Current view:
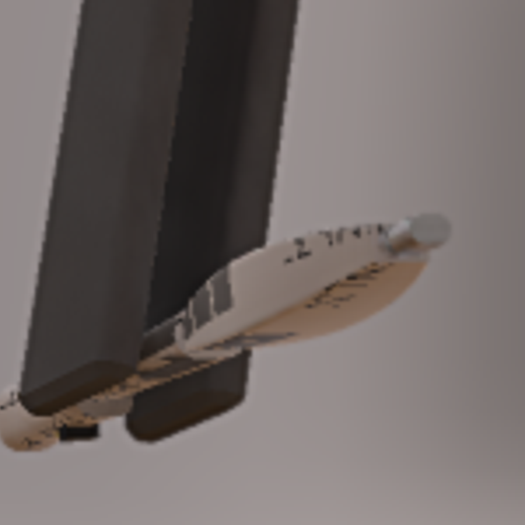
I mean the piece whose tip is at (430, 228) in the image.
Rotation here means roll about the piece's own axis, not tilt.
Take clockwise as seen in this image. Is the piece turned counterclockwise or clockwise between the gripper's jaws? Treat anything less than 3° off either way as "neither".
counterclockwise
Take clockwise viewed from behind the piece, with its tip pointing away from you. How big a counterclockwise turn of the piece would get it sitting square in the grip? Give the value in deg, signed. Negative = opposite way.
17
